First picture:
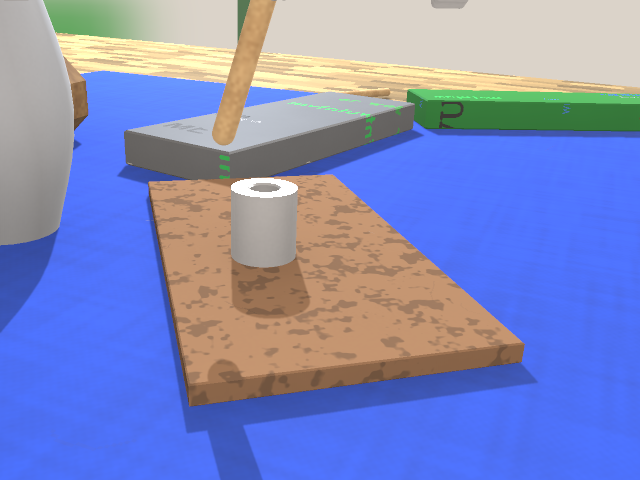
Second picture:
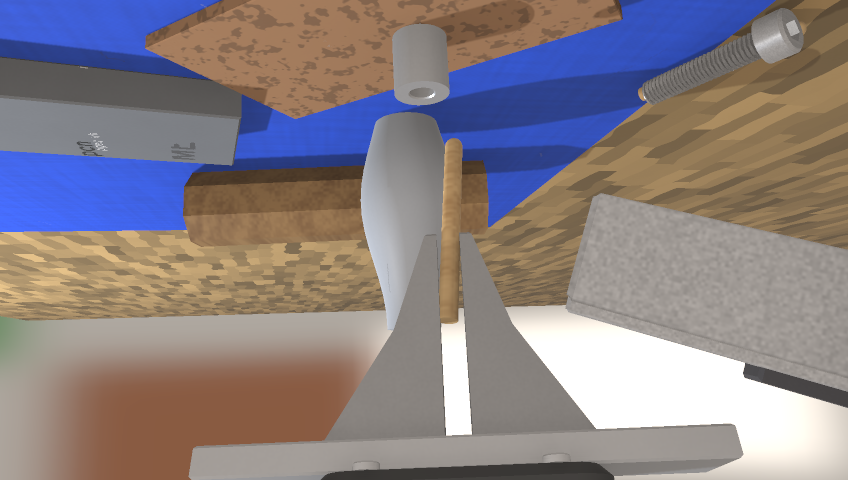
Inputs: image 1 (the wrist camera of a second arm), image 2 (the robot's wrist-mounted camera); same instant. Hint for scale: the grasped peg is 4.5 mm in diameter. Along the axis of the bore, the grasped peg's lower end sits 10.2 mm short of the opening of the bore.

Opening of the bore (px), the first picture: [264, 187]
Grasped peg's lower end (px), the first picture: [220, 144]
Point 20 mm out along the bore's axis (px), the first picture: [265, 91]
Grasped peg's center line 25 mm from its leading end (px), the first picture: [258, 17]
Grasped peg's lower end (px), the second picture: [454, 139]
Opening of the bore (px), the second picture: [422, 93]
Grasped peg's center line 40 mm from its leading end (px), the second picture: [449, 280]
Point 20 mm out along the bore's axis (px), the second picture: [425, 169]
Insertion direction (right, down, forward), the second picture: [-0.05, -0.98, 0.20]
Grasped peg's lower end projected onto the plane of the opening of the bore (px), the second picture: [451, 103]
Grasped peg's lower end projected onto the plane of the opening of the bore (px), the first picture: [221, 194]
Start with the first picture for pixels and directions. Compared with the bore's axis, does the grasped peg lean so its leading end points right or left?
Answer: Left
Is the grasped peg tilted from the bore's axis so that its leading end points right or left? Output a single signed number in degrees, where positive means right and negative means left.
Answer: -16.8
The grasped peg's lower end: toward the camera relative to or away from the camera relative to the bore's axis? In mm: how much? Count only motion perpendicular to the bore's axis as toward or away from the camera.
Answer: Toward, 5.2 mm
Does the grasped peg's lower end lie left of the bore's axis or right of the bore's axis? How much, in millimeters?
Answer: Left, 8.9 mm
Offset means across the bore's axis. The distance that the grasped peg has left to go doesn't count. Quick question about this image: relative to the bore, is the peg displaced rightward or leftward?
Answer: It's displaced leftward.
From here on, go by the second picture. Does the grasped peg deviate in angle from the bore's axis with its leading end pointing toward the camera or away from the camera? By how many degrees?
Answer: Away, 16.1 deg
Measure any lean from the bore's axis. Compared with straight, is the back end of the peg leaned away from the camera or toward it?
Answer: Toward the camera
